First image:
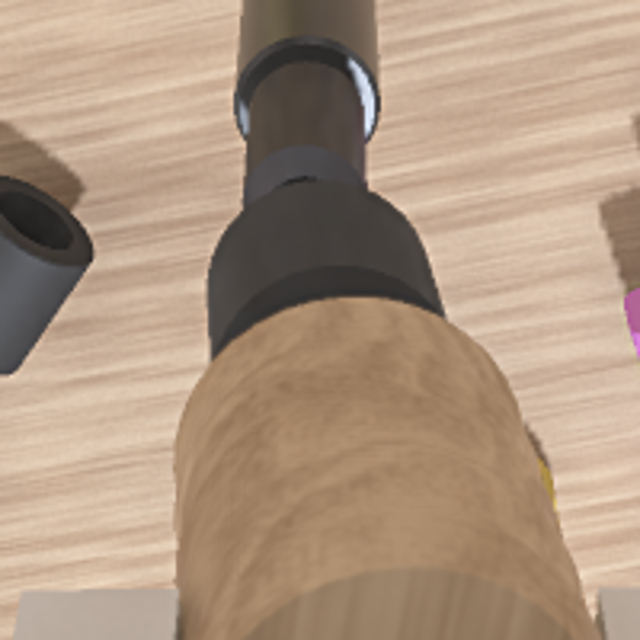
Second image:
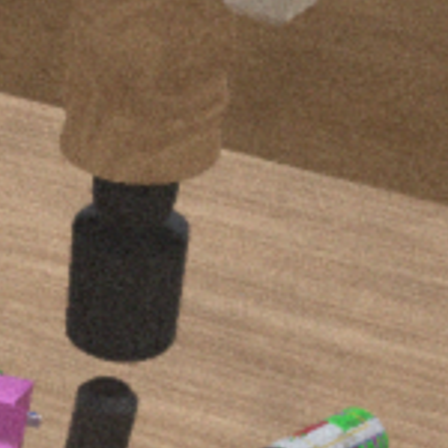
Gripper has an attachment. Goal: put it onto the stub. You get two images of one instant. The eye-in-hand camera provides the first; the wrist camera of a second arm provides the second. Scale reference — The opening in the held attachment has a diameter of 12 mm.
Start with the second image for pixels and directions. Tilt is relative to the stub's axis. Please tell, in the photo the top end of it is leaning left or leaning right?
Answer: left
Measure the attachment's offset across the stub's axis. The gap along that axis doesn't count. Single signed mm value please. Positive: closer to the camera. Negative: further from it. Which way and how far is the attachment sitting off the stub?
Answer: -2.3
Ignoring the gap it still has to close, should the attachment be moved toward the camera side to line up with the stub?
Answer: Yes
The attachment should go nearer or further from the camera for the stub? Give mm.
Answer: Nearer, 2.3 mm.
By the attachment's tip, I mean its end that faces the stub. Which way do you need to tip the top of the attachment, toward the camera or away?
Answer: away
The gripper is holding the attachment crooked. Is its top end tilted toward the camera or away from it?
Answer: toward
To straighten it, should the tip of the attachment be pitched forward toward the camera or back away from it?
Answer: The tip should be pitched forward toward the camera.
